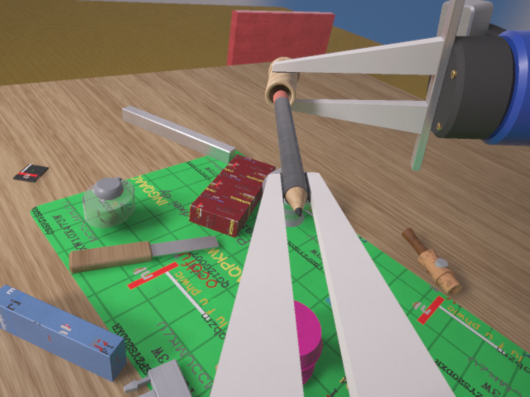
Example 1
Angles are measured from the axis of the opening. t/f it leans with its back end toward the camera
true

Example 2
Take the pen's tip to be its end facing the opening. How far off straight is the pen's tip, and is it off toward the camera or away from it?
5.8°, away from the camera

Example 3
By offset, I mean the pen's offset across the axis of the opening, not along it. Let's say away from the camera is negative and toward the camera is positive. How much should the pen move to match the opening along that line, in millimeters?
-6 mm

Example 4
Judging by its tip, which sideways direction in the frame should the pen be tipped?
Right

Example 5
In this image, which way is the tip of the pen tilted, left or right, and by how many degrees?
Left, 6.4 degrees

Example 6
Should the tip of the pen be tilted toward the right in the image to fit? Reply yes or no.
yes
